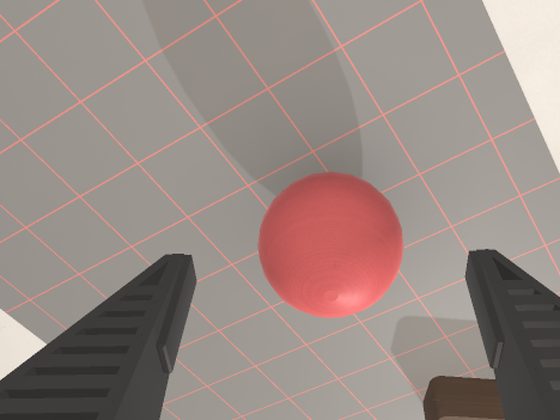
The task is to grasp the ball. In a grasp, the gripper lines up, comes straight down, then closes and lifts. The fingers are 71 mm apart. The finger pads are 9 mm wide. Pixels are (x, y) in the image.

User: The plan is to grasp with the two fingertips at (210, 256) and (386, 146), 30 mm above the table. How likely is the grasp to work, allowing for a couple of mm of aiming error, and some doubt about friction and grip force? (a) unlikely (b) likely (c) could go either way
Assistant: a
